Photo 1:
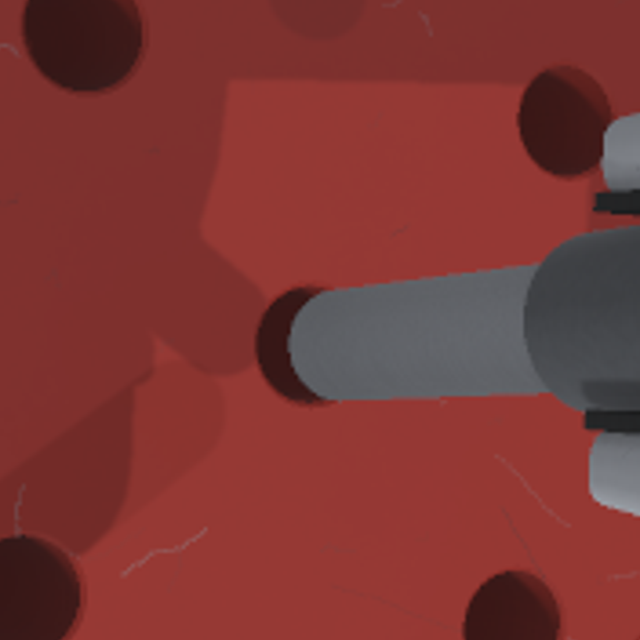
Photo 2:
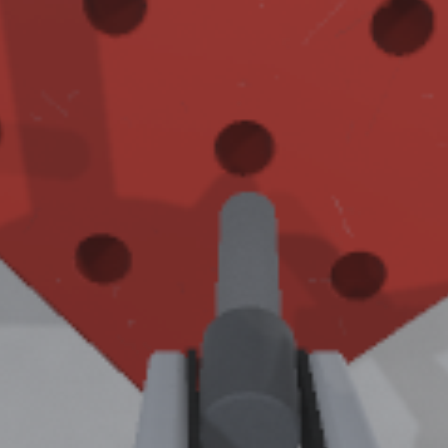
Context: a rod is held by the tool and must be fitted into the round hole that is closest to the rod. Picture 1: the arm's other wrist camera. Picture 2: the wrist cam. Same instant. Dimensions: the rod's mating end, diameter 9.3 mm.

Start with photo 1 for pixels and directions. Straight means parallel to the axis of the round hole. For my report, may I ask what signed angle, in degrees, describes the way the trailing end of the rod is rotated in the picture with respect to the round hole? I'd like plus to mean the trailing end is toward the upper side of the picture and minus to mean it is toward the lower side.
+3°
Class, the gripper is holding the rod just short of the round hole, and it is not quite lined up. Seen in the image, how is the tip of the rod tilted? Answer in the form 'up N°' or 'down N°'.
down 3°
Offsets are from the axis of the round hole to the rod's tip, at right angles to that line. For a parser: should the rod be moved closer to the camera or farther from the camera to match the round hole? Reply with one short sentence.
It should be moved farther from the camera.
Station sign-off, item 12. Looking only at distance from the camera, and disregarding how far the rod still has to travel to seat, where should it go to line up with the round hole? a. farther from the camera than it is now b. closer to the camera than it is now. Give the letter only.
a
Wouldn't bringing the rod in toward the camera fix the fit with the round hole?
No
